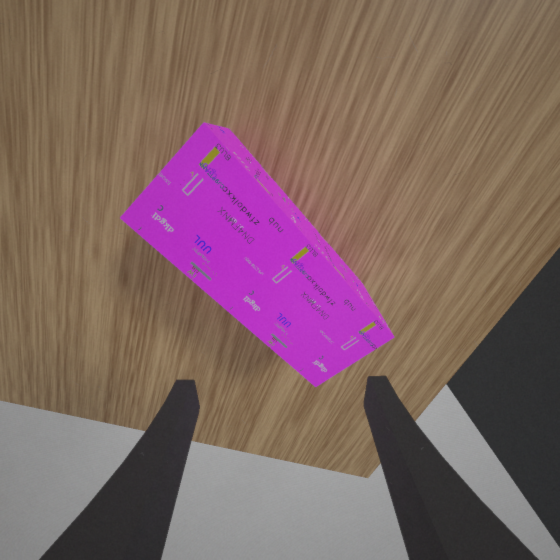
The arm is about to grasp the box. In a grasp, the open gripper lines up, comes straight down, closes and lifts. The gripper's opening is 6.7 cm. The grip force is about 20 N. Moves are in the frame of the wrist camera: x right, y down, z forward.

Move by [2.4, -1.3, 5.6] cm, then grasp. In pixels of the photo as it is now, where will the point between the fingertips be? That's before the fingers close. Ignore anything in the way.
[320, 333]

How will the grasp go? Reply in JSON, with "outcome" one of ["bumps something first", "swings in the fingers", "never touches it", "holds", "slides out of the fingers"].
{"outcome": "never touches it"}
